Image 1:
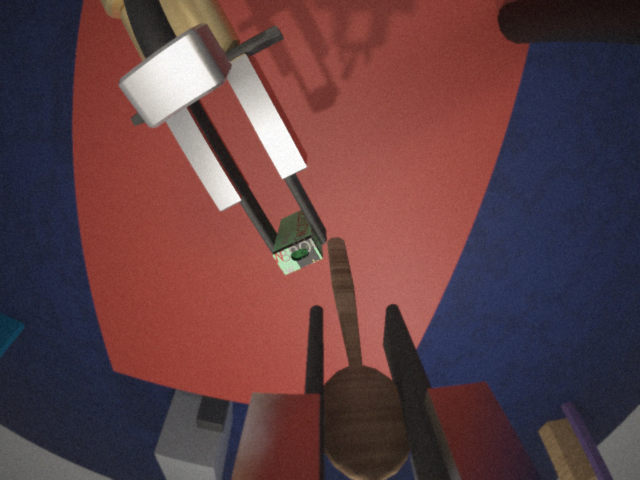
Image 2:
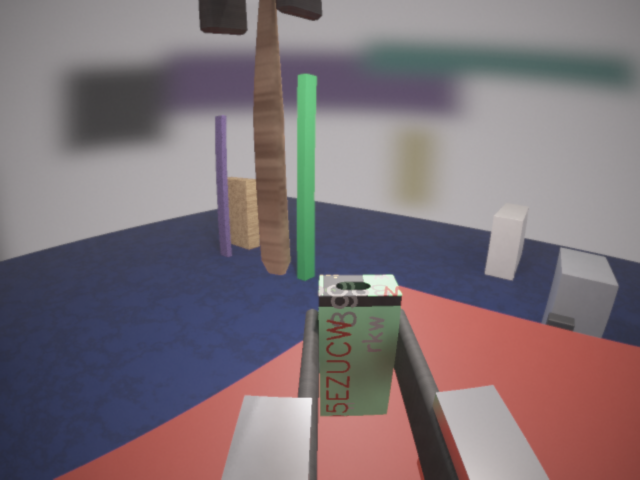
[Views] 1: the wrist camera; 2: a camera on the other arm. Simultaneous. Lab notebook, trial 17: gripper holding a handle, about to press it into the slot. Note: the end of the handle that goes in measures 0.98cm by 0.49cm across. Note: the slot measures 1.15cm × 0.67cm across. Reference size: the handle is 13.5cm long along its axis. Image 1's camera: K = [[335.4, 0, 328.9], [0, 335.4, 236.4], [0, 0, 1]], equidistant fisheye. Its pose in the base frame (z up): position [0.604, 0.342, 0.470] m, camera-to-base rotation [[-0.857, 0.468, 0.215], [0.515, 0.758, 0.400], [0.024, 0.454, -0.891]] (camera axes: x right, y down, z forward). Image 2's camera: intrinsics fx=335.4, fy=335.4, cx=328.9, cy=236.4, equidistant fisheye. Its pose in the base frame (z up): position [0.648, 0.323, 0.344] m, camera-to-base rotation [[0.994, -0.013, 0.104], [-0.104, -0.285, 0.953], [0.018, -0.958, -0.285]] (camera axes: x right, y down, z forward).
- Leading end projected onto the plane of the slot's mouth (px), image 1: [334, 235]
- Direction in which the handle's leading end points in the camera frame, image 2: [0.02, 0.96, 0.29]
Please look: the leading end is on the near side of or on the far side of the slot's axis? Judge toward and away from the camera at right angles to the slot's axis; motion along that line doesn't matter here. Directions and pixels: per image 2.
Near side
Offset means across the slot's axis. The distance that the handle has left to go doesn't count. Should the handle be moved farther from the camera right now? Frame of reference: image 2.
Yes
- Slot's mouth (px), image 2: [353, 285]
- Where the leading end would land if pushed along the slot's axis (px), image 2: [277, 288]
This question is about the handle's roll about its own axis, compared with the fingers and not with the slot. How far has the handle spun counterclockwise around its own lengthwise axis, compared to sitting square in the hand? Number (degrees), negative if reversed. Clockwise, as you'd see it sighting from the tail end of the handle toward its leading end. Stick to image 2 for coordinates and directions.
0
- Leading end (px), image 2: [276, 272]
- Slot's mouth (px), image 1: [299, 254]
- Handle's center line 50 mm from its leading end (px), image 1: [343, 291]
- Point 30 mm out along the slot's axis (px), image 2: [356, 193]
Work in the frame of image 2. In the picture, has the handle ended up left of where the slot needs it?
Yes
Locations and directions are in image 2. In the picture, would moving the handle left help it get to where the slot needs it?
No
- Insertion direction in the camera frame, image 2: [-0.01, 0.96, 0.29]
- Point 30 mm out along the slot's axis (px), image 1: [297, 283]
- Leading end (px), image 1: [335, 239]
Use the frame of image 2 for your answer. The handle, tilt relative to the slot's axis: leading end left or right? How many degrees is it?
Right, 1°
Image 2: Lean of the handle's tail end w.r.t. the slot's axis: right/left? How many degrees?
Left, 1°
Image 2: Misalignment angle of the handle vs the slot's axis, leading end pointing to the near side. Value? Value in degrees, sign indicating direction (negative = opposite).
0
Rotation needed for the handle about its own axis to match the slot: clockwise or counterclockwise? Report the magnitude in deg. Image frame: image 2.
Counterclockwise, 26°
